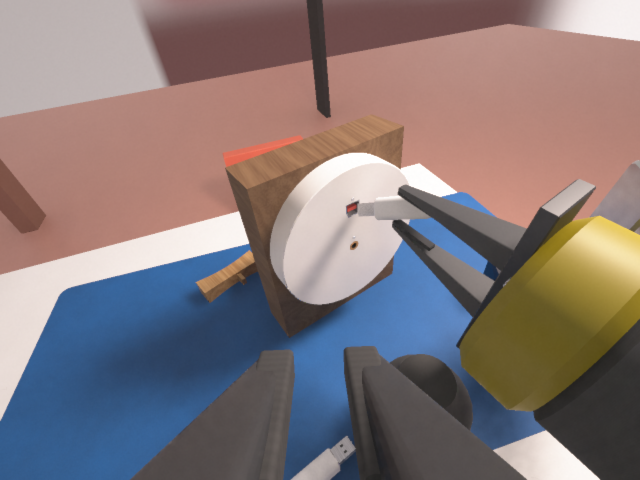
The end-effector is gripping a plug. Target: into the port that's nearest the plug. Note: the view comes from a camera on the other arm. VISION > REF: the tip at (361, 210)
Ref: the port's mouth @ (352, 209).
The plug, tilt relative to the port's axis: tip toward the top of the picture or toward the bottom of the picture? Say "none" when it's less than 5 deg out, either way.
Down

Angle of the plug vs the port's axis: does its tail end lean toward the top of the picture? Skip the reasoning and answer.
Yes

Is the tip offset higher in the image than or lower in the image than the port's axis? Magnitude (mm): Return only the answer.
Higher, 2.3 mm

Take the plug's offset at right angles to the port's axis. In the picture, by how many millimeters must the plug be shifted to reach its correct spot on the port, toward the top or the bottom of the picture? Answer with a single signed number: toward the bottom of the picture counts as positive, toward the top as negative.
+2.3 mm

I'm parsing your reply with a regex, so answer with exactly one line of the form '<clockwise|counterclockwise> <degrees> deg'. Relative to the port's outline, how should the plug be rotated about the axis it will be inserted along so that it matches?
counterclockwise 29 deg

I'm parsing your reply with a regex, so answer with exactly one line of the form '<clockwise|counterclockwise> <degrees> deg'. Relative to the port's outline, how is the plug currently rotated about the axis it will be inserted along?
clockwise 29 deg

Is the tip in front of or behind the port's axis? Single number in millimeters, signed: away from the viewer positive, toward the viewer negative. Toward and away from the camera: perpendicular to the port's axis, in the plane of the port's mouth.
2.2

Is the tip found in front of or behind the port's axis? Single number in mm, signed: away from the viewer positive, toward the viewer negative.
2.2
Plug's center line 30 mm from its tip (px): (409, 207)
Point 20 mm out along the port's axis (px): (375, 225)
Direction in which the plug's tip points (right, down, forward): [-0.74, -0.02, 0.67]
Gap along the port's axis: 3.7 mm
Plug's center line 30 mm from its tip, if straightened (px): (398, 235)
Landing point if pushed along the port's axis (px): (357, 207)
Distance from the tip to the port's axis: 3.2 mm
